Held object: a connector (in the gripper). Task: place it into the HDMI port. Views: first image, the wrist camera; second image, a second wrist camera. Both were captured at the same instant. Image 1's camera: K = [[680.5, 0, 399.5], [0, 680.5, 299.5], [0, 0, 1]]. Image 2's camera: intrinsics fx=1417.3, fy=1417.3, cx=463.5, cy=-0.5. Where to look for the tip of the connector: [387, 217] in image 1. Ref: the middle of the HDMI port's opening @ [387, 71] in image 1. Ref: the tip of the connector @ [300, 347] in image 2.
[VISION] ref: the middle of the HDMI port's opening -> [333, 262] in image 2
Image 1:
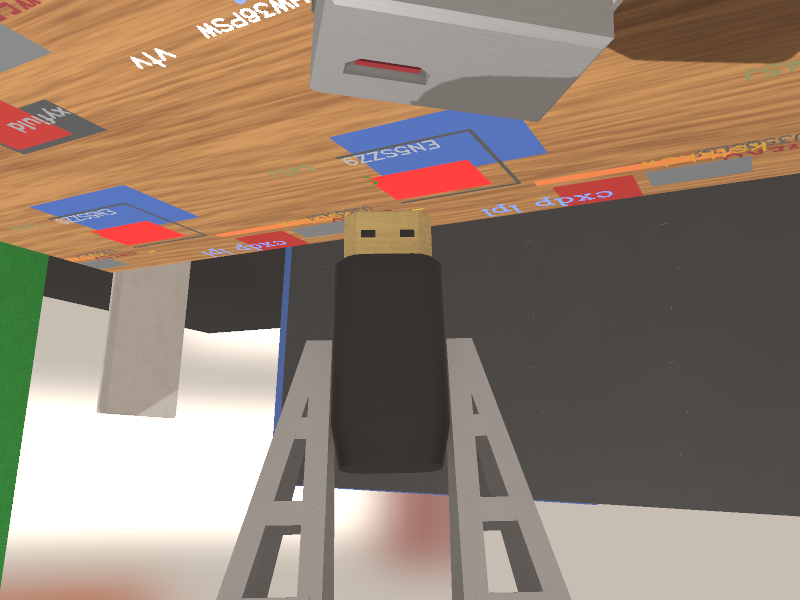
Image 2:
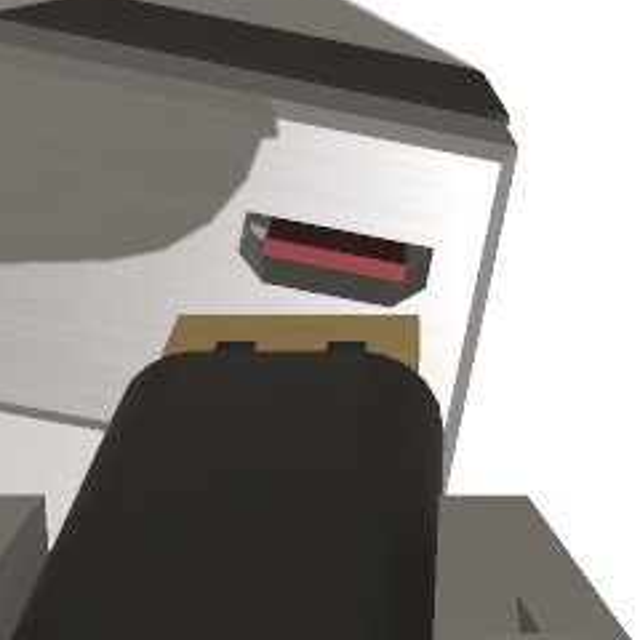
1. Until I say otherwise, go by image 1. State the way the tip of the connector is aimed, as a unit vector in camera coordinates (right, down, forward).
[-0.02, -0.92, 0.40]
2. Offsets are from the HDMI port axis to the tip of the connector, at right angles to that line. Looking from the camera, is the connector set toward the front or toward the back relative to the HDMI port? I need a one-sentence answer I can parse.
It is set toward the back.
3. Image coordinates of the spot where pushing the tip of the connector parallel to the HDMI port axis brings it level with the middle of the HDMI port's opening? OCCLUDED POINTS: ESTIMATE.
[392, 74]
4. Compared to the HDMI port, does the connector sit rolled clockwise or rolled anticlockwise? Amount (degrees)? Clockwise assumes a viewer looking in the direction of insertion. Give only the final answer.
anticlockwise, 12°
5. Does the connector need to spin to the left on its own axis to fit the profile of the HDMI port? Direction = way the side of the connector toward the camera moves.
no
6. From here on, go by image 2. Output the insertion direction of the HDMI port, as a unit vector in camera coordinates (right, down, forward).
[-0.05, -0.05, 1.00]
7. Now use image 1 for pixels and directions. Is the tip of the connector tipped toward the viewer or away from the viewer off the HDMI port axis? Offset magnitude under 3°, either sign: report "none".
away
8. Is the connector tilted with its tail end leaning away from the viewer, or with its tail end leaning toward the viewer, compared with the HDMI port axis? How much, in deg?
toward, 11°
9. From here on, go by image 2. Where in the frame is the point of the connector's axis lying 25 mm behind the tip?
[233, 633]
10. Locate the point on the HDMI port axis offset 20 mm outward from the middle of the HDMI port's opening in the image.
[319, 336]
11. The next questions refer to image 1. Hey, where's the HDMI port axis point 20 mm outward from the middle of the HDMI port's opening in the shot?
[383, 181]
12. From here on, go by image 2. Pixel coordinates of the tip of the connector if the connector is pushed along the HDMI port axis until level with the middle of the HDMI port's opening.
[323, 249]
